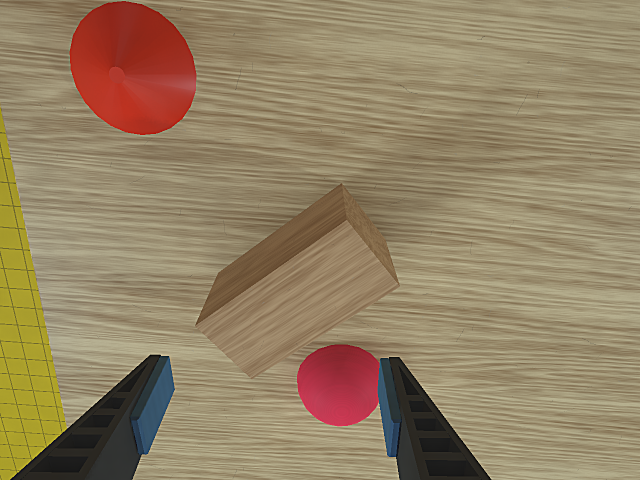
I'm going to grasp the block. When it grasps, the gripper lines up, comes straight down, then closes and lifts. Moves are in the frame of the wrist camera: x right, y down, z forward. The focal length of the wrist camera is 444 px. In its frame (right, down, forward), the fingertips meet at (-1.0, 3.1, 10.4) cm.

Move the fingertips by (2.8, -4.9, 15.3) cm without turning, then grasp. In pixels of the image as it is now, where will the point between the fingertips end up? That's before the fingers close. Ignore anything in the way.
(351, 208)

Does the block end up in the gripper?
No

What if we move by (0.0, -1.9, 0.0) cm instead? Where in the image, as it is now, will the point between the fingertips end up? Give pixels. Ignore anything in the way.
(275, 290)

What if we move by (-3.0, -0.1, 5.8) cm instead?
(208, 321)

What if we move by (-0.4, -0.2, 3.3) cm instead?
(274, 332)

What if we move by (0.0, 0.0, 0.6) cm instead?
(278, 365)
